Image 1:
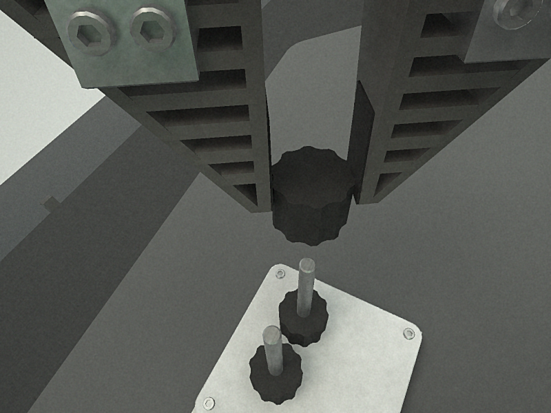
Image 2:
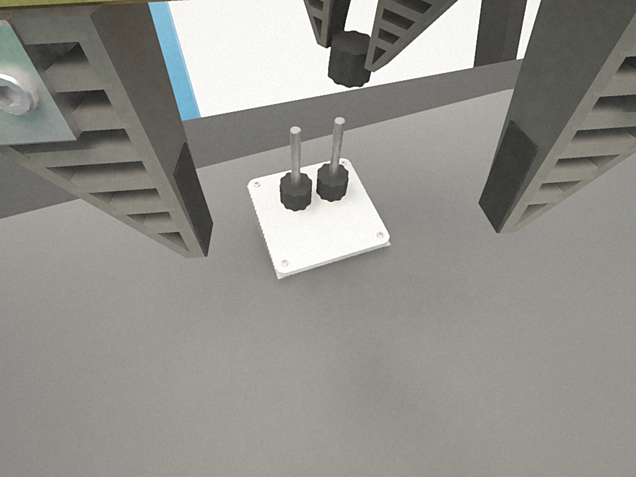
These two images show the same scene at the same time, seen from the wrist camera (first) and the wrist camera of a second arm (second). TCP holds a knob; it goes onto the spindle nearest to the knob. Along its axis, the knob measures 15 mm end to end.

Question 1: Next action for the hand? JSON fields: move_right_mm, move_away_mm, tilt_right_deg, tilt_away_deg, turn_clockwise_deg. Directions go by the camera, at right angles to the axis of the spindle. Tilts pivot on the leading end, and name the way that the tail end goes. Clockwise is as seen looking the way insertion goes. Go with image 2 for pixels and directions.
{"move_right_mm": -1.2, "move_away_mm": -2.7, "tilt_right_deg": -3, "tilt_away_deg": -3, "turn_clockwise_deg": 0}
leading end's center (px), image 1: (308, 214)
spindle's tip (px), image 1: (307, 264)
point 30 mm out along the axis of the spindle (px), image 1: (313, 209)
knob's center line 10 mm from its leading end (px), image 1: (311, 188)
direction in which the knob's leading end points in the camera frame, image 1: [0.01, 0.64, 0.77]
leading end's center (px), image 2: (348, 75)
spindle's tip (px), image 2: (339, 120)
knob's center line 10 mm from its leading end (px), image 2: (352, 53)
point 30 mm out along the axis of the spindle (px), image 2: (346, 64)
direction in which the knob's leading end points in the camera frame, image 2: [-0.11, 0.55, 0.83]
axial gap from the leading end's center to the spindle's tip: 23 mm
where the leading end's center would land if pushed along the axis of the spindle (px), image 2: (342, 116)
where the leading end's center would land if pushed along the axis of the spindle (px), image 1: (305, 255)
